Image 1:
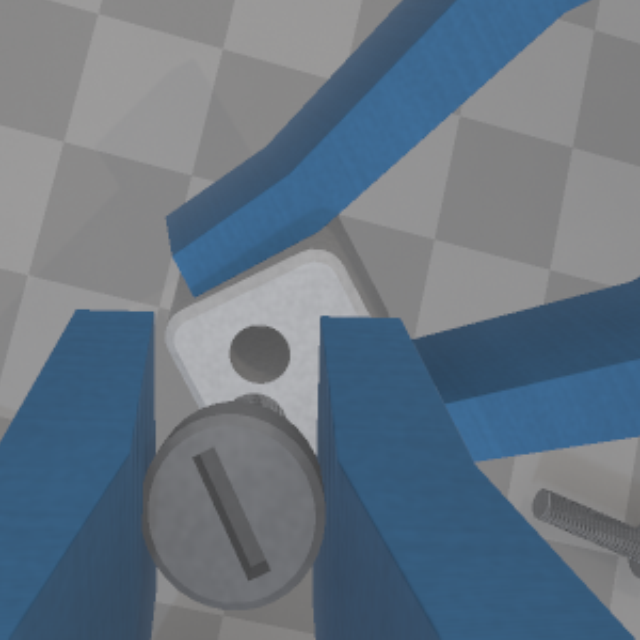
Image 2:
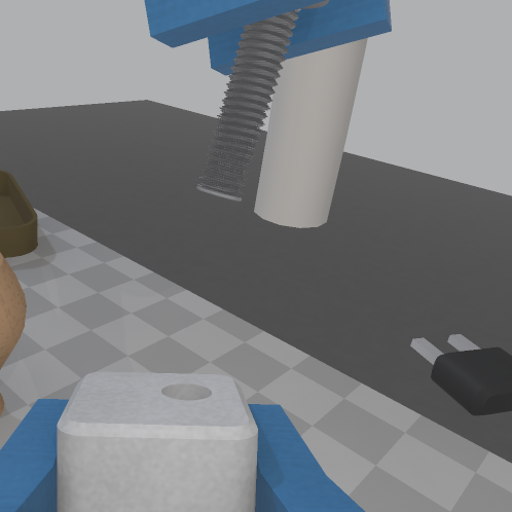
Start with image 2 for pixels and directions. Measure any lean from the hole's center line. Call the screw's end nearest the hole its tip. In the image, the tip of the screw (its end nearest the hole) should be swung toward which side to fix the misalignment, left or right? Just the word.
right
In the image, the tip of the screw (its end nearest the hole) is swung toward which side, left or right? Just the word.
left
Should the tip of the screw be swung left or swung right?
It should be swung right.
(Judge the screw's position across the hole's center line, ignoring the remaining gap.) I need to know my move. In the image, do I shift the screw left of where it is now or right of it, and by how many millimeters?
Left of it, 3.4 mm
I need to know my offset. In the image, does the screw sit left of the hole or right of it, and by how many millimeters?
Right of it, 3.4 mm
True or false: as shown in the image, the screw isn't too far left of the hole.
True
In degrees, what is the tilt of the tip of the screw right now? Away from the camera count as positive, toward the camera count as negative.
+5°
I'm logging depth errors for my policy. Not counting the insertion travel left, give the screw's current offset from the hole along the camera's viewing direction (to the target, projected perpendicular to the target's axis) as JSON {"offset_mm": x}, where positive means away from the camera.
{"offset_mm": -1.3}
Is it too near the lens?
Yes
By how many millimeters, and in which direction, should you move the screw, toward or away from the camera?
1.3 mm away from the camera
